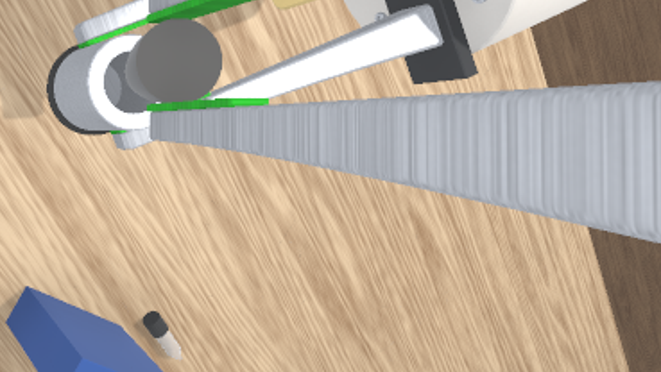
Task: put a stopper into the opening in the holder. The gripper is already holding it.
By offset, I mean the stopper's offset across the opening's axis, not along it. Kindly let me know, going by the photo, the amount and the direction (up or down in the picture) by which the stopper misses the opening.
Up, 2 mm

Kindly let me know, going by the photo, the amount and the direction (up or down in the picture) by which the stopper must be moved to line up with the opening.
Down, 2 mm

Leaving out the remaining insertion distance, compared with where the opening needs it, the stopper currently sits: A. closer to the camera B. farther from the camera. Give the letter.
A

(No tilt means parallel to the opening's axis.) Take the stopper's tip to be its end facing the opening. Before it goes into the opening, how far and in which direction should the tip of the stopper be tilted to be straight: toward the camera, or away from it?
13.8° toward the camera
